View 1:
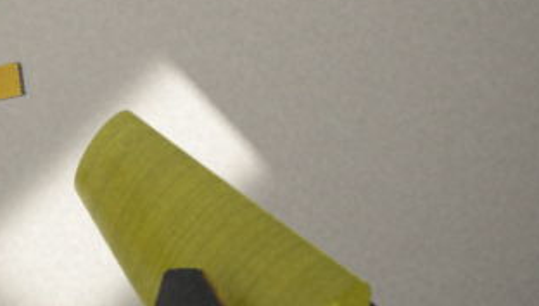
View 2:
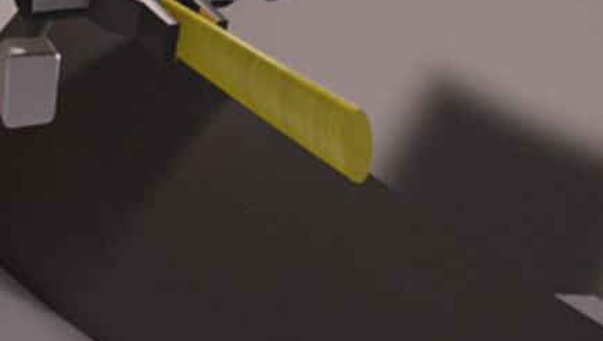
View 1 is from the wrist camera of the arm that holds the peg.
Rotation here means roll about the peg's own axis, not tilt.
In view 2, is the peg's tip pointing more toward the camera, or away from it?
toward

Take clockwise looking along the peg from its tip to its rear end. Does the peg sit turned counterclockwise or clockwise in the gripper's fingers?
counterclockwise
